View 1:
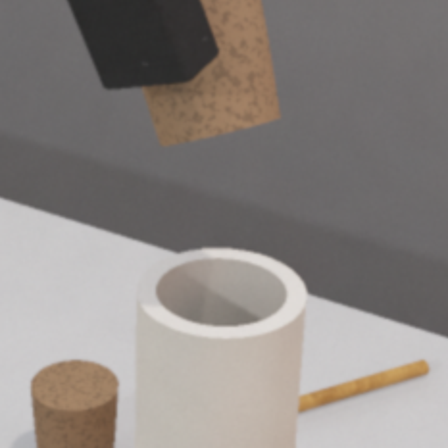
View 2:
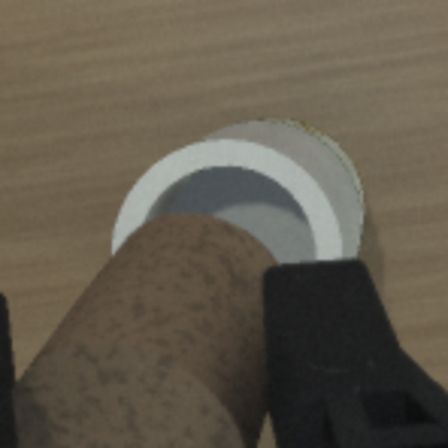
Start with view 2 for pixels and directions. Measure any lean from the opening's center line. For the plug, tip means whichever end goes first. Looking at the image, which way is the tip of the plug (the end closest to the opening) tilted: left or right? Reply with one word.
right

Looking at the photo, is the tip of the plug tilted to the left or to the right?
To the right.

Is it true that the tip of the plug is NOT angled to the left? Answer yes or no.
yes

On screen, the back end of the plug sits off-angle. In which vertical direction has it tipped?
Down

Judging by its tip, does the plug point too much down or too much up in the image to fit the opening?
up

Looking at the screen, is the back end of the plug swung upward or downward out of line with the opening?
downward

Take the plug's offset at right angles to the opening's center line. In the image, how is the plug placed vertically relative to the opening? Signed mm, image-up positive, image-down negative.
-1.4 mm

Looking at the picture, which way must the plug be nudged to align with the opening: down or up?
Up

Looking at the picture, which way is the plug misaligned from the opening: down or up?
Down
